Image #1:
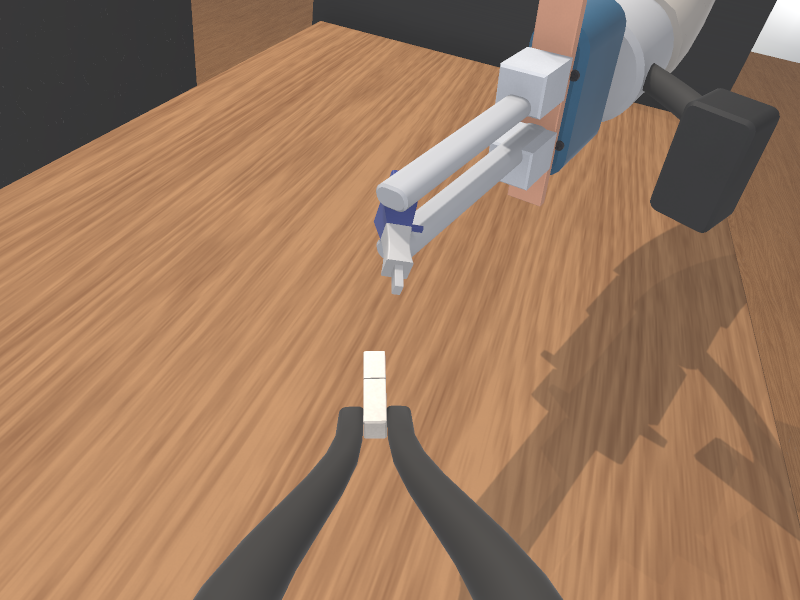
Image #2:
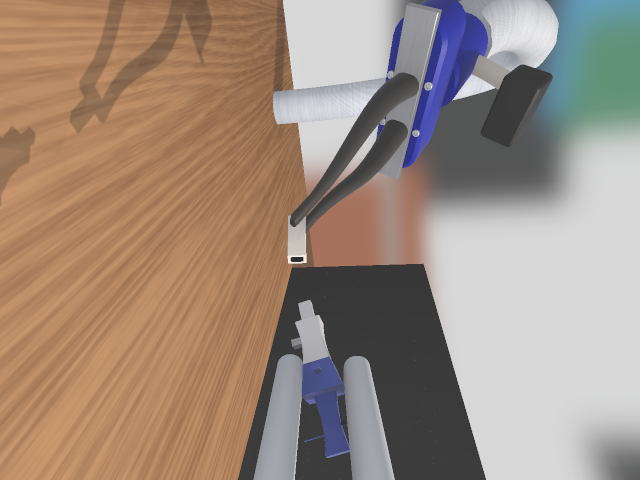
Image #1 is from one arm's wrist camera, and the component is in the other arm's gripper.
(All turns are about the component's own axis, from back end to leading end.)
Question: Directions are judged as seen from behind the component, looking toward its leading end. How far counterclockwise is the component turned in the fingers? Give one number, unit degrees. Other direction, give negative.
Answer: 13.2
